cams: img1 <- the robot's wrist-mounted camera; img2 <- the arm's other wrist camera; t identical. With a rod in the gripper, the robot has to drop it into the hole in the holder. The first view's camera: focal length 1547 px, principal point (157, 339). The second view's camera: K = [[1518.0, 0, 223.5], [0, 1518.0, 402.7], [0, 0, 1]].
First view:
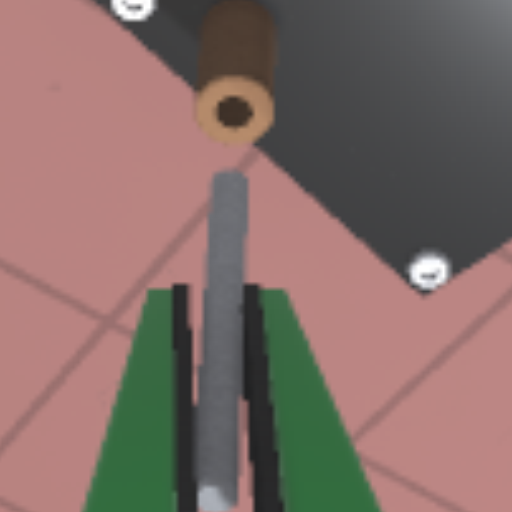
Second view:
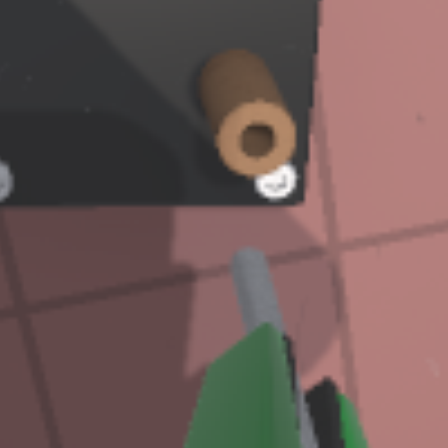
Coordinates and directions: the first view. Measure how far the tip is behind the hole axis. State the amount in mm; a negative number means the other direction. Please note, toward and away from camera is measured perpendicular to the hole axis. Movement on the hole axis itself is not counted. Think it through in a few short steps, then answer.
The first view: tip at (229, 182), hole at (234, 112)
The second view: tip at (247, 262), hole at (257, 140)
Let g be the gap along the axis, d the offset away from the first view's camera, and s the offset to the right in the first view
s ≈ -0.1 mm
In the first view it looks 8.7 mm out along the axis: 0.54 g + 0.84 d = 8.7
In the second view it looks 13.7 mm out along the axis: 0.4 g - 0.31 d - 0.86 s = 13.7
Solving: g = 28.1 mm, d = -7.7 mm
Answer: -7.7

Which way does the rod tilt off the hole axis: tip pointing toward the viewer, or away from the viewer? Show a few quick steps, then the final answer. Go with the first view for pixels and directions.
If it were straight, the rod would be seen about 35° from end-on
It's seen about 33° from end-on
Its tail end leans 35 - 33 = 2° toward the viewer, so its tip points away from the viewer
Answer: Away
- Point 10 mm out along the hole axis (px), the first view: (232, 151)
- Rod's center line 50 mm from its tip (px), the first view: (216, 454)
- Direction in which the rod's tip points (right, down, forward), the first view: [0.06, -0.62, 0.78]
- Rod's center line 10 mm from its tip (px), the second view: (257, 300)
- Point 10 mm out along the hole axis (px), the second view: (268, 168)
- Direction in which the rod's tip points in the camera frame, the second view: [-0.11, -0.54, 0.83]
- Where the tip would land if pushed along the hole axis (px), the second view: (218, 175)
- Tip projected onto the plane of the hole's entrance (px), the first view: (236, 66)
